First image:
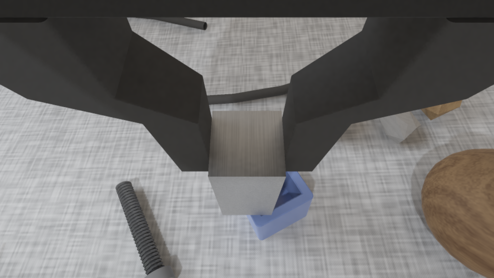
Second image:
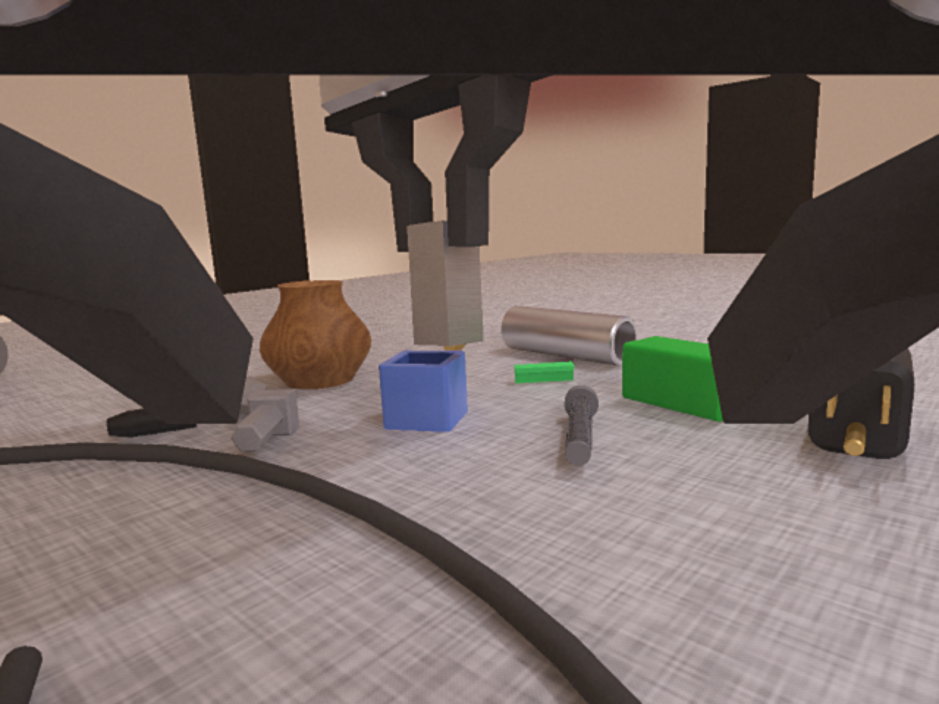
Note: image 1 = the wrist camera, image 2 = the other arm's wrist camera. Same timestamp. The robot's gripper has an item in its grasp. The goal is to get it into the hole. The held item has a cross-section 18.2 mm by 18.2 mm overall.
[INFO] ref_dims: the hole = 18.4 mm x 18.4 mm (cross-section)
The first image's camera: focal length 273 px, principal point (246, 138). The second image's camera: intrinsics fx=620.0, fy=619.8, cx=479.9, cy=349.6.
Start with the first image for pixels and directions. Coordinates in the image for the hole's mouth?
(270, 184)
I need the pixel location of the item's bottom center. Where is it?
(246, 191)
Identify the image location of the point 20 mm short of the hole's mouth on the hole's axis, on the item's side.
(269, 162)
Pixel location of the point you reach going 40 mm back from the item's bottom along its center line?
(246, 147)
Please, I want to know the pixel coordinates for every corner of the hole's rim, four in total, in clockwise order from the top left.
(240, 176), (278, 157), (301, 193), (261, 214)
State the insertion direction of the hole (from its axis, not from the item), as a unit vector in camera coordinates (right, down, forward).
[0.08, 0.53, 0.85]
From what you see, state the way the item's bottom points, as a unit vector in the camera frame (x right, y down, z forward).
[0.00, 0.46, 0.89]
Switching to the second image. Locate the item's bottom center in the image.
(448, 343)
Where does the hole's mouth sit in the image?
(423, 357)
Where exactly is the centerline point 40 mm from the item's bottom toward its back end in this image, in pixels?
(443, 233)
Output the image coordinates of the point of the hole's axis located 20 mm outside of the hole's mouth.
(419, 304)
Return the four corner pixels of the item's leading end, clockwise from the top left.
(413, 344), (448, 340), (483, 341), (449, 346)
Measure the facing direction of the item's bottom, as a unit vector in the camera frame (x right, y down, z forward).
[0.05, 0.99, 0.10]
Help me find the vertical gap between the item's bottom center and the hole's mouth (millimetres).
5.7 mm
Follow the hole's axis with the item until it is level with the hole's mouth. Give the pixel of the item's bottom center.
(449, 358)
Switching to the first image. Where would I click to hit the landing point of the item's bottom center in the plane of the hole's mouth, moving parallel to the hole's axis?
(248, 196)
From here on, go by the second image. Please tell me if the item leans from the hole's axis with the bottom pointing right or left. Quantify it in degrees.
left, 0.3°
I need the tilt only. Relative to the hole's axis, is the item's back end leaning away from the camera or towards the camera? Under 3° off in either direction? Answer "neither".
away
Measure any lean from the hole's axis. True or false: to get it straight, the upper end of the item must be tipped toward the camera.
True
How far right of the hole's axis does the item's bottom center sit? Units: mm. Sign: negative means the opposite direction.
+9.8
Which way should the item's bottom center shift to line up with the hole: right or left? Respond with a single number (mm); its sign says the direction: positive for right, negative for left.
-9.8
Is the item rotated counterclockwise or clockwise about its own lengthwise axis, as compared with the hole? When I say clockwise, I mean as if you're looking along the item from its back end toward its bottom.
clockwise
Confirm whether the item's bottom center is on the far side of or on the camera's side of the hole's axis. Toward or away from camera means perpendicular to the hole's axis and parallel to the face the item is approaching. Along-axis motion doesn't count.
camera's side
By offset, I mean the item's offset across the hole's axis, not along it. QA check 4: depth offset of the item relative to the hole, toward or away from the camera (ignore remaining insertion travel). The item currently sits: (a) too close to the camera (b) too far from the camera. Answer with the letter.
a
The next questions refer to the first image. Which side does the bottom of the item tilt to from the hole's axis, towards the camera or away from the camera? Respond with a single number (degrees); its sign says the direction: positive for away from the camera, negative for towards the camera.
+5.3
